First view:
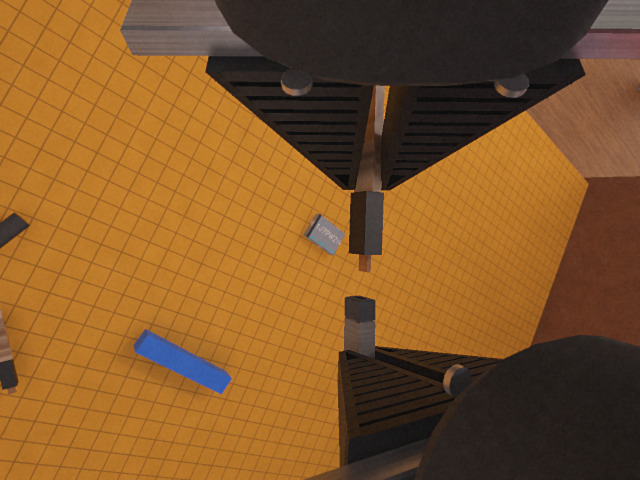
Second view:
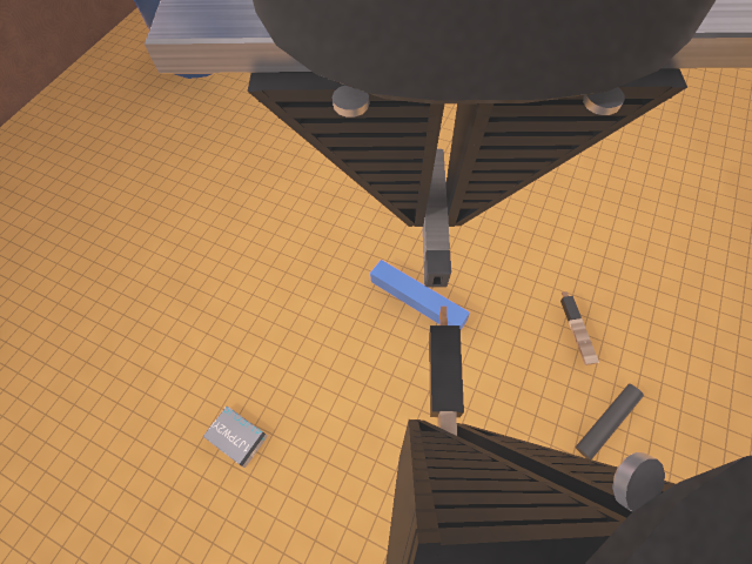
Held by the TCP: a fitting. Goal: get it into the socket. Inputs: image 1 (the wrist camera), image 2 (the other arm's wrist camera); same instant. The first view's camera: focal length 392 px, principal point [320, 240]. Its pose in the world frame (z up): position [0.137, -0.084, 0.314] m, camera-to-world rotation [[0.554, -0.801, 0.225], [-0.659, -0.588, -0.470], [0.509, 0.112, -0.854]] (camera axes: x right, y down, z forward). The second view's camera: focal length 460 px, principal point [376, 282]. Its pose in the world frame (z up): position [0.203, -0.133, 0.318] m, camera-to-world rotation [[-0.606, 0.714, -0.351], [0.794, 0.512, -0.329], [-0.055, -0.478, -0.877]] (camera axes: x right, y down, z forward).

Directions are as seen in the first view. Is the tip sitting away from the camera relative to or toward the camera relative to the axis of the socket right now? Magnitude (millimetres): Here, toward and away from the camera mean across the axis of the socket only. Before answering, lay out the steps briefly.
The first view: tip at [364, 271], socket at [359, 297]
The second view: tip at [443, 309], socket at [437, 281]
Let g be the gap along the axis, d the offset away from the first view's camera, and s the offset to the right in the first view
s ≈ 1.2 mm
In the first view it looks 7.6 mm out along the axis: 0.98 g + 0.18 d = 7.6
In the second view it looks 0.9 mm across the axis (right is positive): -0.67 d - 0.74 s = 0.9
Solving: g = 8.2 mm, d = -2.7 mm
So: Toward, 2.7 mm
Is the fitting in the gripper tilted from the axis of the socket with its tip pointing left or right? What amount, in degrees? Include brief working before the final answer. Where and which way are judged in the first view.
Tip at [364, 271]
30 mm back along its center line: [367, 167]
If it were straight, that would be at [366, 167]
The difference has a component of 1.8 px right
At about 3.5 px/mm, that's 1.8 / 3.5 = 0.5 mm
Its rear end leans asin(0.5 / 30) = 1° that way, so its tip points left
So: Left, 1°
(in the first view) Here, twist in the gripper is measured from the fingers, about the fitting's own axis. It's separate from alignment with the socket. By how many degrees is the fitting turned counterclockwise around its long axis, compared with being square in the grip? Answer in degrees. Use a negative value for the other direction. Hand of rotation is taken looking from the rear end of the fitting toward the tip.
+32
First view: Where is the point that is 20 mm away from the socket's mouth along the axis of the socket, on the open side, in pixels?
[360, 230]
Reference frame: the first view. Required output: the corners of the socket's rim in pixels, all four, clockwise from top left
[353, 296], [358, 296], [366, 298], [361, 299]
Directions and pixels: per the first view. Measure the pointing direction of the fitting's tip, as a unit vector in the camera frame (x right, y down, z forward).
[-0.03, 1.00, 0.02]
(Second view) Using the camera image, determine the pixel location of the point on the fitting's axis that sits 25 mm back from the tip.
[446, 425]
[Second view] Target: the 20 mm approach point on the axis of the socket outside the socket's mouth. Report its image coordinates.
[441, 364]
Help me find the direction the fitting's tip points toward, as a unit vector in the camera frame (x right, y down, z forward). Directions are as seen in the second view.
[0.03, -0.91, 0.41]
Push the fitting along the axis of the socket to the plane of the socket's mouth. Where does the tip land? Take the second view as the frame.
[441, 275]
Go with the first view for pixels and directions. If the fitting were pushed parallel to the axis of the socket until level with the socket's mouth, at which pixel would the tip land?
[364, 299]
